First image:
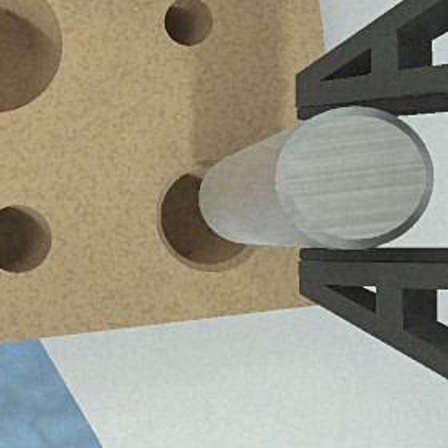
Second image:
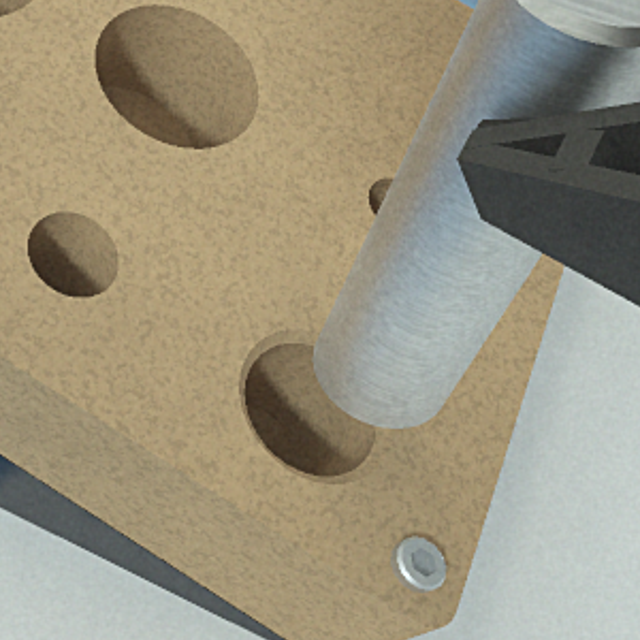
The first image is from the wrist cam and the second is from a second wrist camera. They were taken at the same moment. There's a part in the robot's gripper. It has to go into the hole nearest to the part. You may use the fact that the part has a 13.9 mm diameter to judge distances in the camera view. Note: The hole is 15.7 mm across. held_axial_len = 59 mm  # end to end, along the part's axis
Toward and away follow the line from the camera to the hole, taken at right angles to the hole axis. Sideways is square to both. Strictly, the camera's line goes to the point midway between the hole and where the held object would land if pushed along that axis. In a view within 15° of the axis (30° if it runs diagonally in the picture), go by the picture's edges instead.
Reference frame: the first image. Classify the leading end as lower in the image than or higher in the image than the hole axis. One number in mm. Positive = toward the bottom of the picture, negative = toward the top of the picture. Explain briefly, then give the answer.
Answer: Leading end at (246, 198), hole at (211, 216)
Gap along the axis ≈ 7.7 mm
Pushed straight in, it lands at (224, 199)
Its miss has a component of 15.9 px toward the top of the picture
Scale that way ≈ 6.22 px/mm
Offset = 15.9 / 6.22 = 2.6 mm
So: -2.6
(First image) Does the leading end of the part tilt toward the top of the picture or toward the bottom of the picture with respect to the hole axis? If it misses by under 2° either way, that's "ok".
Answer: ok
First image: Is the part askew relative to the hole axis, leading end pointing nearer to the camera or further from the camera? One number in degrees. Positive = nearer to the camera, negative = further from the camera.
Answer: -15
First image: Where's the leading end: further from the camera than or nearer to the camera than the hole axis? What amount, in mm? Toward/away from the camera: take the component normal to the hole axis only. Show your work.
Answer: The first image: leading end at (246, 198), hole at (211, 216)
The second image: leading end at (376, 375), hole at (315, 404)
Let g be the gap along the axis, d the offset away from the first image's camera, and s the offset downward in the first image
s ≈ -2.6 mm
In the first image it looks 5.0 mm out along the axis: 0.39 g + 0.92 d + 0.02 s = 5.0
In the second image it looks 7.0 mm out along the axis: 0.58 g + 0.29 d - 0.76 s = 7.0
Solving: g = 7.5 mm, d = 2.3 mm
So: further, 2.3 mm
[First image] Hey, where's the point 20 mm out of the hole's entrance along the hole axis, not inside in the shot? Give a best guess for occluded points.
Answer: (271, 214)
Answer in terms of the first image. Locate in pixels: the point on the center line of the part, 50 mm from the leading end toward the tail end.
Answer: (332, 181)
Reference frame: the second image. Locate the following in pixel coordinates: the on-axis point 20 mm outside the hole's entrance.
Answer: (412, 336)
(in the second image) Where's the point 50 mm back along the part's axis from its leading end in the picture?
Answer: (558, 50)
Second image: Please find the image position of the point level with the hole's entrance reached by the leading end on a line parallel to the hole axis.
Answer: (341, 399)
